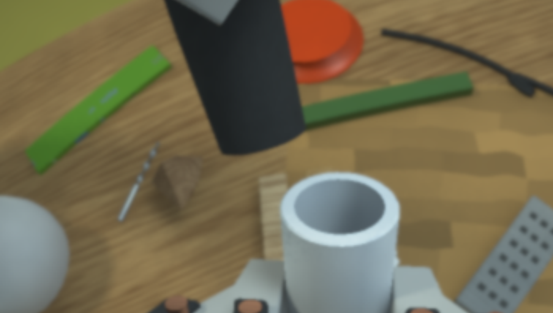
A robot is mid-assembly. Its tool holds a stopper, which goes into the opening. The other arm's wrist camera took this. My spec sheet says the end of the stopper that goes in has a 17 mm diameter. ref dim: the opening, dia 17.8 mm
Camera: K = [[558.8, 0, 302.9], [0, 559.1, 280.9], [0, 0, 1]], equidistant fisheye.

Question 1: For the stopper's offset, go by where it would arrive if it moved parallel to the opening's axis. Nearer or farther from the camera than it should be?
nearer
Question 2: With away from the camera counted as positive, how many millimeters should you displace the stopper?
6 mm
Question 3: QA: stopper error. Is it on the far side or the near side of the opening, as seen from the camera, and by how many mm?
Near side, 6 mm
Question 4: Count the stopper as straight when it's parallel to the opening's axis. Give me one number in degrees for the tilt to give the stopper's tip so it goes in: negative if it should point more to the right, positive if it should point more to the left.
+12°
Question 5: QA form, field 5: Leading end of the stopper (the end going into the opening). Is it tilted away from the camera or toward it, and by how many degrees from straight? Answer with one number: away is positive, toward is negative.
-13°
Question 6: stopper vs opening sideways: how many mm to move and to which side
13 mm, right
